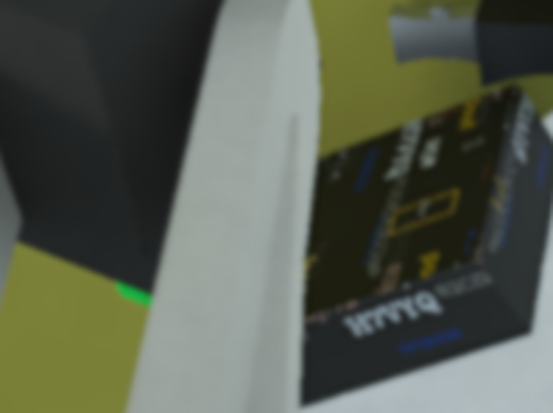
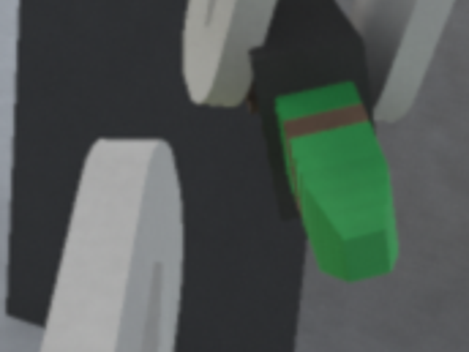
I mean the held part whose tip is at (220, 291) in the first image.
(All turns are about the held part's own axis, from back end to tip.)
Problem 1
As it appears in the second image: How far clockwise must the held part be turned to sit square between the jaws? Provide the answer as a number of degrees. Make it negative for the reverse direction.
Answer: 22.5

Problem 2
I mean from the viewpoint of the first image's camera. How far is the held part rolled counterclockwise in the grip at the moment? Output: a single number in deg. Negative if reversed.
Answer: -22.5

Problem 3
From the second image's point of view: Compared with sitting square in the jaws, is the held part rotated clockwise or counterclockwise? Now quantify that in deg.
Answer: counterclockwise, 22.5°
